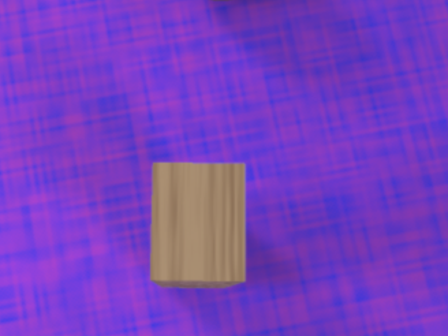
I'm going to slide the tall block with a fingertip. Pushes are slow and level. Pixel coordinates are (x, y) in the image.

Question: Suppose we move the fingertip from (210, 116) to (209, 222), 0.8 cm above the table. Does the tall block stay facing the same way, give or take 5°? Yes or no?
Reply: No
